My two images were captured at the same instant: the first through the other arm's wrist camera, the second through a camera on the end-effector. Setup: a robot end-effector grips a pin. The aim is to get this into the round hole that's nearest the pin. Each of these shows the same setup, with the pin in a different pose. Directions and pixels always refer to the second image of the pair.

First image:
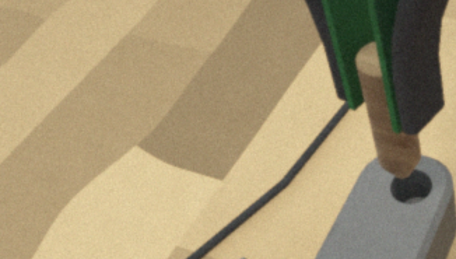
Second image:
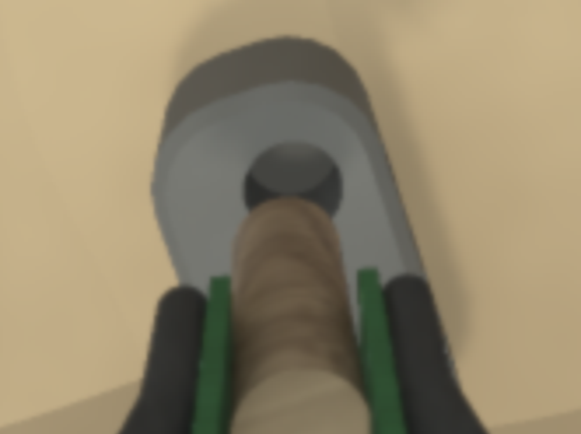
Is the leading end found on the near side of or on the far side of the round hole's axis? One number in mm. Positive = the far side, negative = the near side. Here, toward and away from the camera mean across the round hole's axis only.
1

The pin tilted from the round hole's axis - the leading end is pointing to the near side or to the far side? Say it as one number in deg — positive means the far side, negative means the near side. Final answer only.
-1

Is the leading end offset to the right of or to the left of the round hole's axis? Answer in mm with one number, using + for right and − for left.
-1
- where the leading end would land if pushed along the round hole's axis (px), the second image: (283, 198)
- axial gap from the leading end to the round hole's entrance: 7 mm

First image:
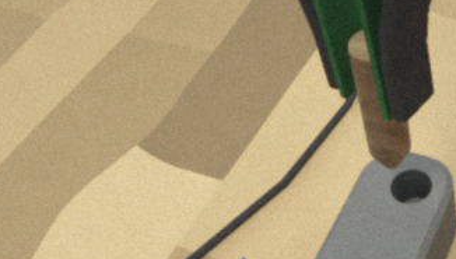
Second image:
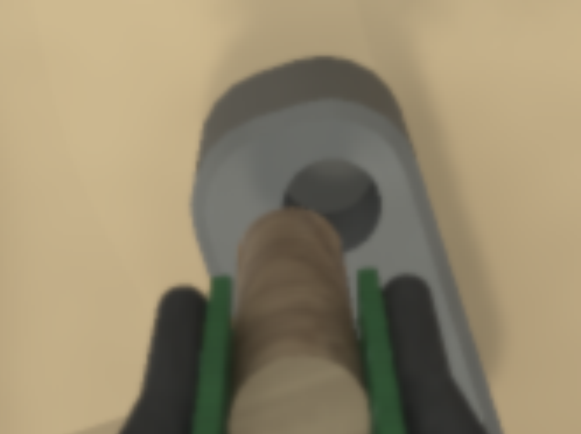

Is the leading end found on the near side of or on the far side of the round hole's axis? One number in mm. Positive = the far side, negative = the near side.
0

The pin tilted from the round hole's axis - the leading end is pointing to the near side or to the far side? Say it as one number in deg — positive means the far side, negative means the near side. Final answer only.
1

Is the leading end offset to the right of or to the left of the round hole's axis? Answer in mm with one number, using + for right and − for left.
-5
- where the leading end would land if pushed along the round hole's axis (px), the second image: (287, 211)
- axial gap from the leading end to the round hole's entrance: 8 mm

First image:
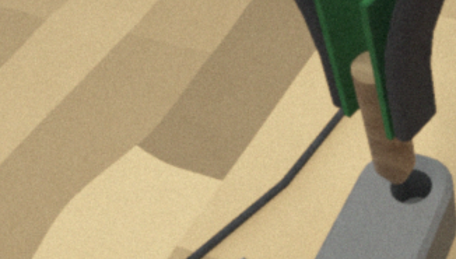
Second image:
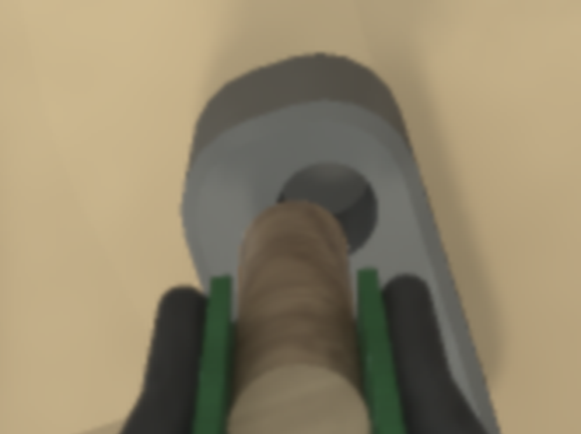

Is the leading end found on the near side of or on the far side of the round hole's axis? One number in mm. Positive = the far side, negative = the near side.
1

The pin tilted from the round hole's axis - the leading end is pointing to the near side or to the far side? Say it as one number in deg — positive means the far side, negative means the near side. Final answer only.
0

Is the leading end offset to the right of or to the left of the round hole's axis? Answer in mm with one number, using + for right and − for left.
-4
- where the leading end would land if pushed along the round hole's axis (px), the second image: (293, 219)
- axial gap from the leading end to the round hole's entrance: 2 mm

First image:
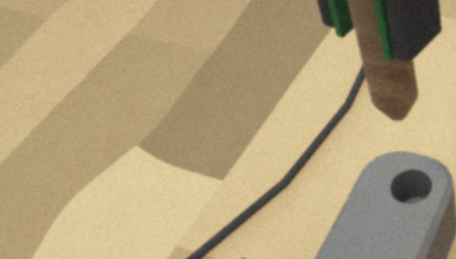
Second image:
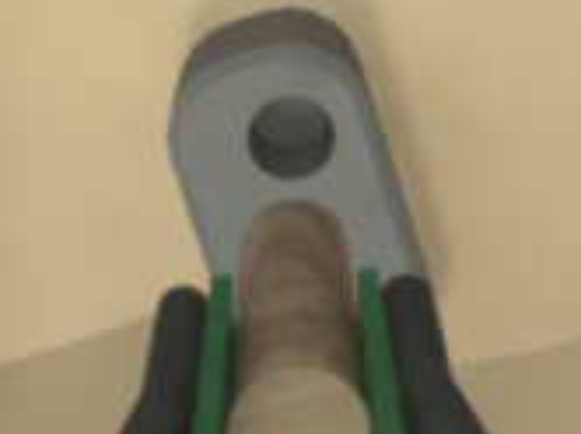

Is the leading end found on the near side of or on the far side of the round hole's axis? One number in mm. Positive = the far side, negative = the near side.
0

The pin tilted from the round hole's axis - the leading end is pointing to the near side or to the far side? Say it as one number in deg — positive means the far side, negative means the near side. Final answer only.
-1

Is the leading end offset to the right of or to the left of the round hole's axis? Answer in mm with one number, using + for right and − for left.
0
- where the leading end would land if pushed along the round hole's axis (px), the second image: (291, 137)
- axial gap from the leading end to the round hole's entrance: 30 mm

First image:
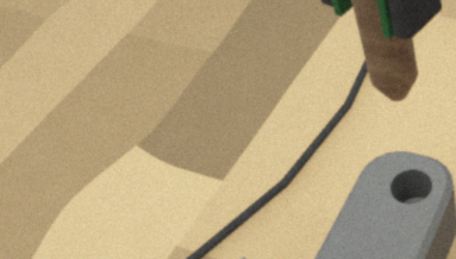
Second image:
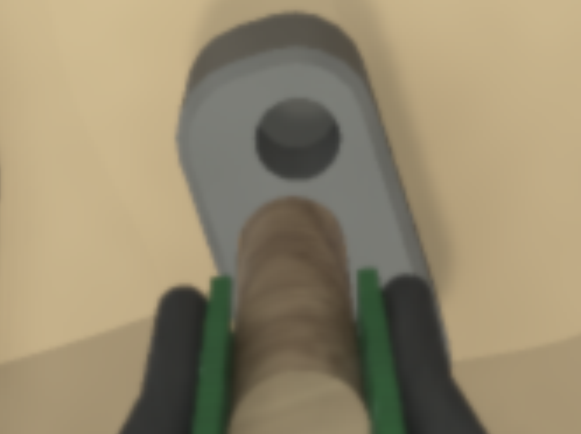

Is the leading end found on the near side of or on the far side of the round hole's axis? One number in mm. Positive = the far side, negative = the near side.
-2

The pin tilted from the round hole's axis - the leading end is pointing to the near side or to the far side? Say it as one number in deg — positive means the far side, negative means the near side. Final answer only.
-2

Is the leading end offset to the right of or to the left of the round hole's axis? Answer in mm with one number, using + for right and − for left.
-1
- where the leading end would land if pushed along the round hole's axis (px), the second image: (288, 124)
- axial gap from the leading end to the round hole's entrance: 34 mm
